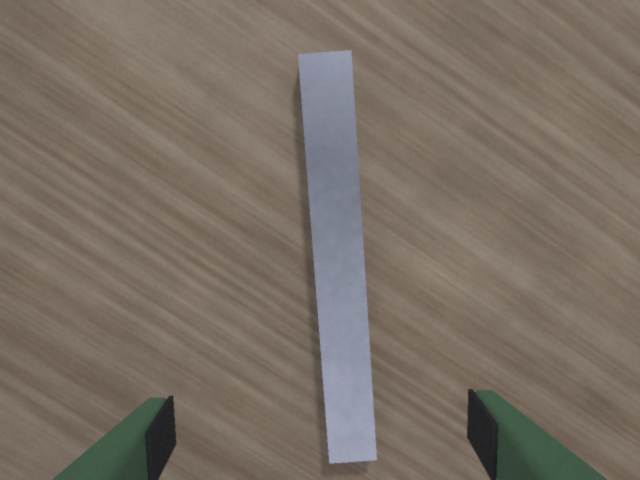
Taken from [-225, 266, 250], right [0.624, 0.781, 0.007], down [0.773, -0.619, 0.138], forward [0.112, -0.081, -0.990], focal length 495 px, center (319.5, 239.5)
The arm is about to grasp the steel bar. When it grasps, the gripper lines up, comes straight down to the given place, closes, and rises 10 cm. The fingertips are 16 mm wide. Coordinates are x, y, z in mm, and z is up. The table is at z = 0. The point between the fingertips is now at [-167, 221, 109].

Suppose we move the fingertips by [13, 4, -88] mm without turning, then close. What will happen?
The fingers miss it, and close on air.

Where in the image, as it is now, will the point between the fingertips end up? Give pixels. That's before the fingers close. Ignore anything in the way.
[342, 341]

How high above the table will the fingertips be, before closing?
22 mm

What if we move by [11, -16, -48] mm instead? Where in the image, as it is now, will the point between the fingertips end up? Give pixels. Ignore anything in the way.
[305, 400]

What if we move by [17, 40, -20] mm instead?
[442, 354]

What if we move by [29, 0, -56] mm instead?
[363, 402]

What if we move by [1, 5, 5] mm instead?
[336, 416]

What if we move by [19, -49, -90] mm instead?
[266, 414]

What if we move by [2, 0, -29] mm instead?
[324, 380]

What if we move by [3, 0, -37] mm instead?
[325, 374]
